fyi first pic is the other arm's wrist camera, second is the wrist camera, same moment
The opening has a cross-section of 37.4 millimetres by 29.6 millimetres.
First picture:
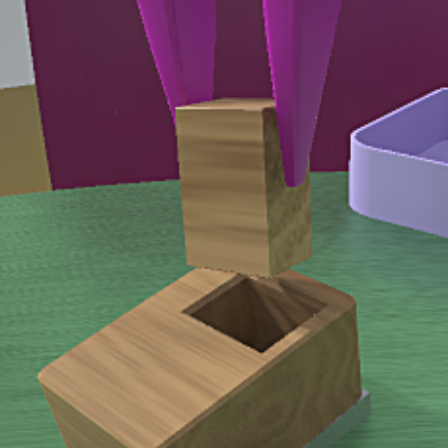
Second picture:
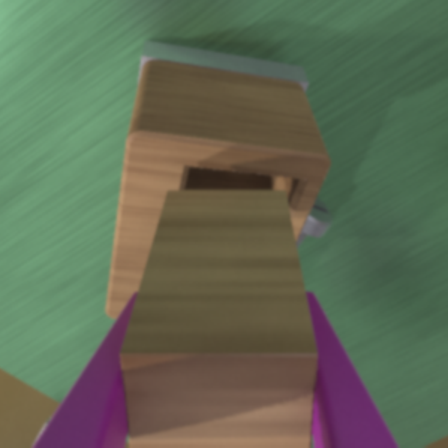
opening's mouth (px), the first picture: (253, 308)
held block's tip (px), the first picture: (249, 261)
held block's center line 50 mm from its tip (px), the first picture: (242, 119)
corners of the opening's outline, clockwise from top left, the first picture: (187, 311), (246, 272), (321, 305), (261, 349)
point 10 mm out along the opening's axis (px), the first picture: (249, 284)
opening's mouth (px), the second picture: (236, 208)
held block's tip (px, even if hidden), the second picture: (227, 228)
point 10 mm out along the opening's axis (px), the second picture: (238, 232)
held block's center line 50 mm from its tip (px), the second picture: (220, 383)
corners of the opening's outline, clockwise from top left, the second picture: (189, 170), (301, 183), (277, 241), (175, 232)
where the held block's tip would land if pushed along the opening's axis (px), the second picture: (224, 193)
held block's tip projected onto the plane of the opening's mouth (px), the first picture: (255, 294)
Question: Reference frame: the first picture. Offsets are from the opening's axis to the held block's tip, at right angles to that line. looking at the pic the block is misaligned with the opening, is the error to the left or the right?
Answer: to the right
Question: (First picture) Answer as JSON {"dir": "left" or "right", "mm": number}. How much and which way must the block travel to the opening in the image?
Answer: {"dir": "left", "mm": 1.5}
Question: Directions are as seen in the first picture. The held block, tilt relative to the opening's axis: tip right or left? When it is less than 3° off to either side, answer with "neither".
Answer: left
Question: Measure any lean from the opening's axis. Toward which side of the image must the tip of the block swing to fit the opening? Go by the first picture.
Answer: Right
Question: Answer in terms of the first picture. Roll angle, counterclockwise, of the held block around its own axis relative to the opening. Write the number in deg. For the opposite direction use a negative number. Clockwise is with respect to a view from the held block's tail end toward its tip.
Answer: 12
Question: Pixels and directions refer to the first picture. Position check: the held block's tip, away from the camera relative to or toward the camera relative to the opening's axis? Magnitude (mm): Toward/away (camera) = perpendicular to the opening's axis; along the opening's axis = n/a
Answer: away, 8.3 mm
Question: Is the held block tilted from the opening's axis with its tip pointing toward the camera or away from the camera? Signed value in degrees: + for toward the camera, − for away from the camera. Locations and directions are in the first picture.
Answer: 15
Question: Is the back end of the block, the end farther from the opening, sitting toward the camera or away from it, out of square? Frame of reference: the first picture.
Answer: Away from it
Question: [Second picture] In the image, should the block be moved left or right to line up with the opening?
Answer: Right
